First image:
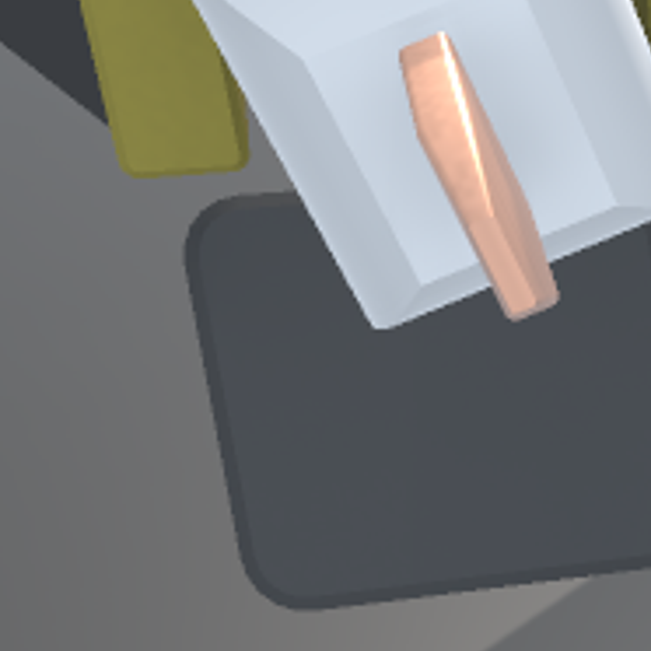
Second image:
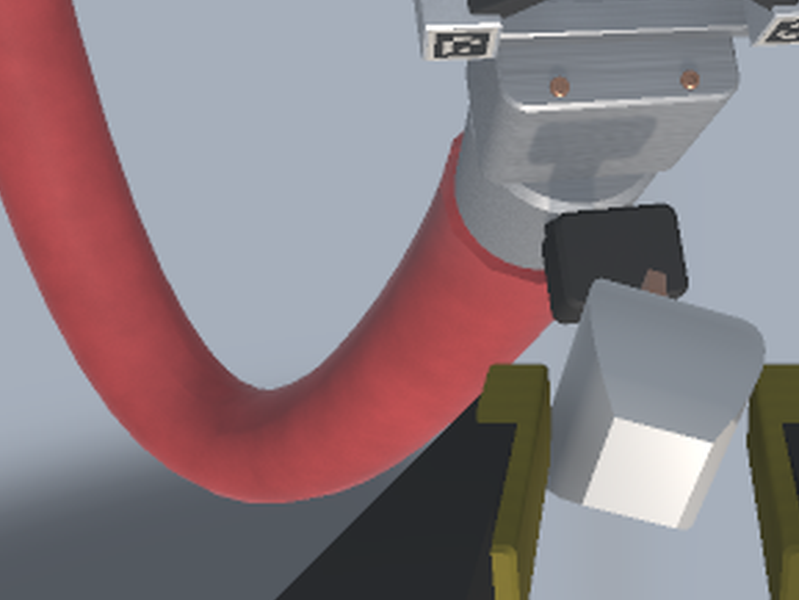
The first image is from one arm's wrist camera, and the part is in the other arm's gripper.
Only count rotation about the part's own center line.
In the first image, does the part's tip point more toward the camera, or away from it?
Toward
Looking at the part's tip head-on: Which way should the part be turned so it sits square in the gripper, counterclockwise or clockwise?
Clockwise
